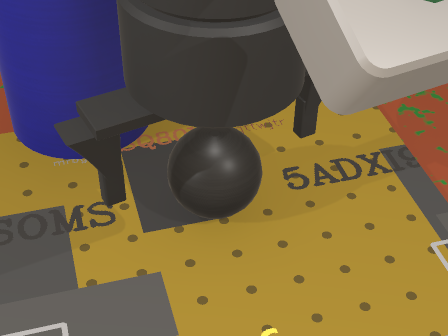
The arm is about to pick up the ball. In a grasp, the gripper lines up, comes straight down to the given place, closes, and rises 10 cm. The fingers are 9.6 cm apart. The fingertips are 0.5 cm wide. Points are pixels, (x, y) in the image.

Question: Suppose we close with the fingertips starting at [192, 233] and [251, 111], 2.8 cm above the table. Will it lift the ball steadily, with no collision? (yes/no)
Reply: yes
